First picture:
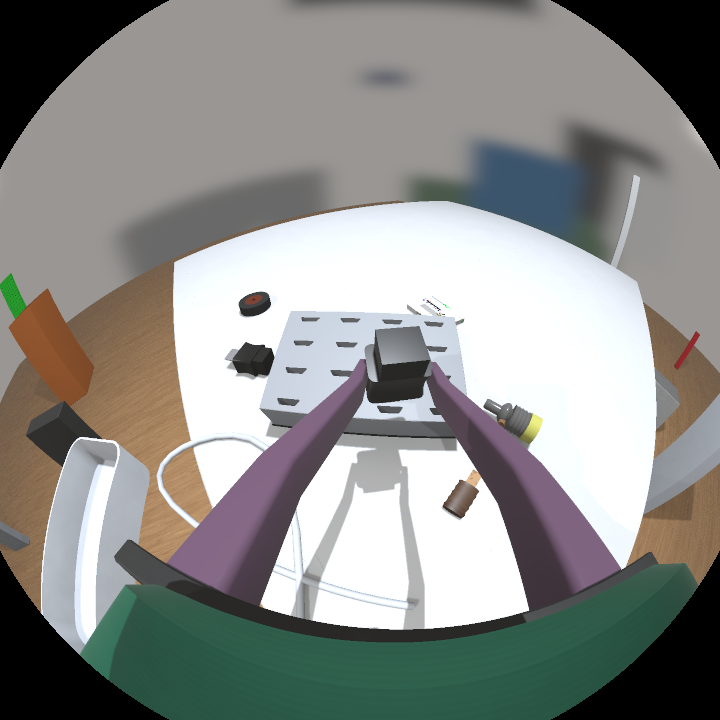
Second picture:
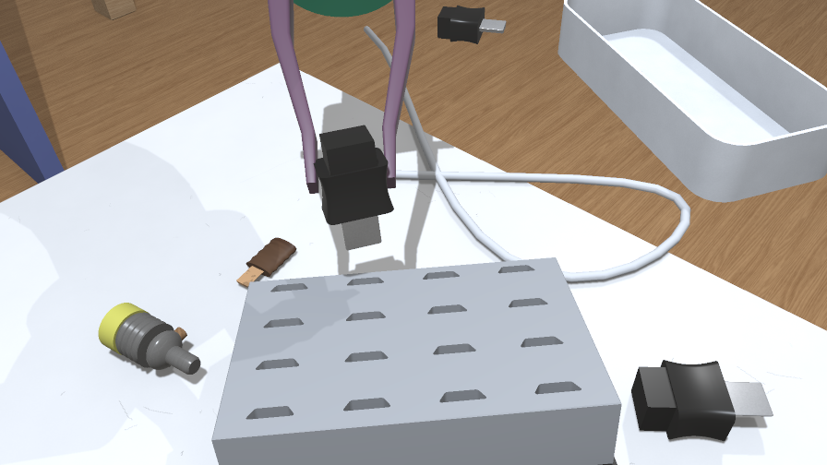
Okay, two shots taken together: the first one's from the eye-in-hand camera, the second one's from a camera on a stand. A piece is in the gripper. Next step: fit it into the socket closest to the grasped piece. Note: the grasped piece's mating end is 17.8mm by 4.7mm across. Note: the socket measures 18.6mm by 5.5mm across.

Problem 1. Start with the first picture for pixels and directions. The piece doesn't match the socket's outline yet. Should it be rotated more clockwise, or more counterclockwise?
It should be rotated more clockwise.
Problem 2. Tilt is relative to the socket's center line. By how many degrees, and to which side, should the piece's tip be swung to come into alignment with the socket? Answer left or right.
3 degrees, right
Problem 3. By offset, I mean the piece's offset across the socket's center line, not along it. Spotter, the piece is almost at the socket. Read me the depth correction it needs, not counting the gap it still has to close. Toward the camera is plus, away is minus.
-1.6 mm
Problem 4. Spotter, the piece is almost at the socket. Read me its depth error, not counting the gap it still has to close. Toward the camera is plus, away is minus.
+1.6 mm
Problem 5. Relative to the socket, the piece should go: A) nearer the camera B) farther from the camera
B
